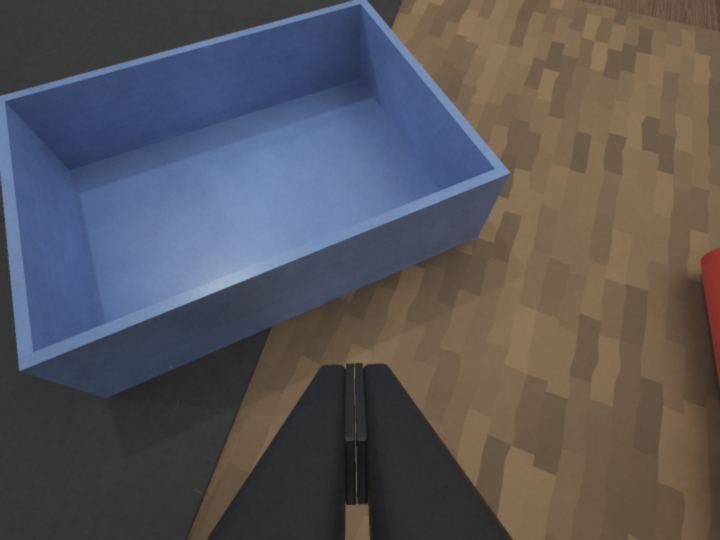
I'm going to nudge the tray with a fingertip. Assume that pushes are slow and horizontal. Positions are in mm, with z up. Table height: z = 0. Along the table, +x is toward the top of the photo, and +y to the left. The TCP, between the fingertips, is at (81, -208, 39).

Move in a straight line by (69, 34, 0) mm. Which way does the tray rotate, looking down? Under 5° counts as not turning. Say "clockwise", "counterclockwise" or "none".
none

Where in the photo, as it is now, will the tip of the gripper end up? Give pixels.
(262, 197)

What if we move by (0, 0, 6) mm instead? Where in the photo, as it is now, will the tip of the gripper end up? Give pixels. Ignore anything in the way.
(354, 385)

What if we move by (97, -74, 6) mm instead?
(546, 129)
